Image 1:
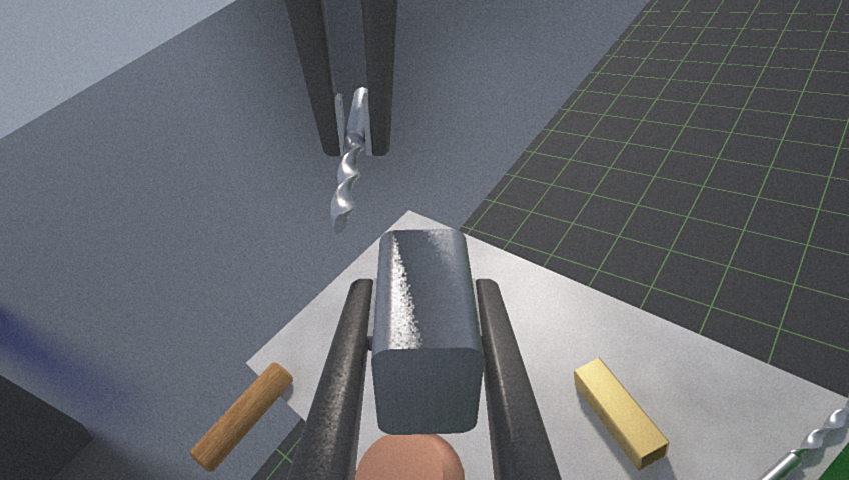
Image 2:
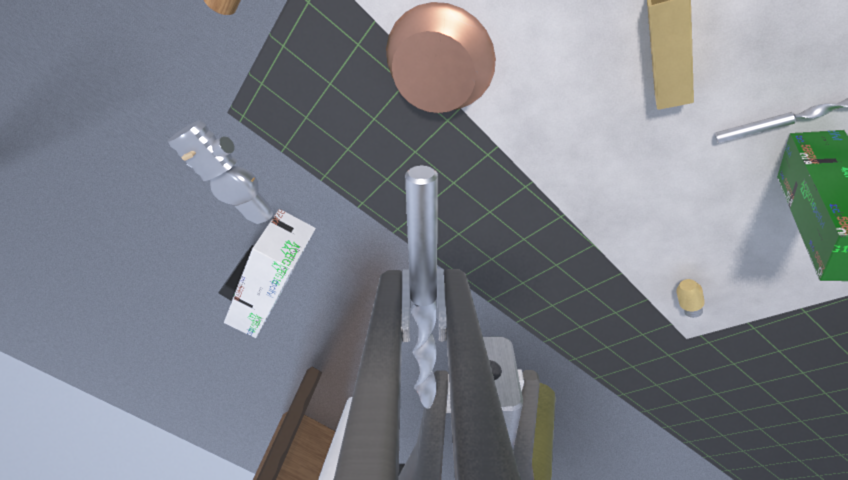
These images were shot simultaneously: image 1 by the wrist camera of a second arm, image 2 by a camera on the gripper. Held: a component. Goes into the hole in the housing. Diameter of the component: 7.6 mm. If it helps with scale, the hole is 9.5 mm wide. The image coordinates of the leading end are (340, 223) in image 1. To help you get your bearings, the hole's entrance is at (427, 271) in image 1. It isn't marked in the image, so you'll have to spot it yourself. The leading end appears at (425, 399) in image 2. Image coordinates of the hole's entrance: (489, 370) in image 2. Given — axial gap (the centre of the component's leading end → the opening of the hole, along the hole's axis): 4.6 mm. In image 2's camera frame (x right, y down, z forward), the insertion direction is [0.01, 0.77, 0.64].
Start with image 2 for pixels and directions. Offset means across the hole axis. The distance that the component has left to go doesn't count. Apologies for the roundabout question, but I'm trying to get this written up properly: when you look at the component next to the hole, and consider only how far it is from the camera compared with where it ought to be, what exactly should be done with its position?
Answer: Move it farther from the camera
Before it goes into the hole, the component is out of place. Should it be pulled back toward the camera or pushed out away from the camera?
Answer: Pushed out
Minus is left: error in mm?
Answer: -22.6 mm
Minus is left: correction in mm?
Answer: 22.6 mm
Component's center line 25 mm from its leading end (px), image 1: (348, 177)
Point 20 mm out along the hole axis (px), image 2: (493, 336)
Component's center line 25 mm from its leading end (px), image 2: (424, 354)
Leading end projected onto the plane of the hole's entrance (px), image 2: (425, 406)
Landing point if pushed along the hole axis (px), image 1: (339, 233)
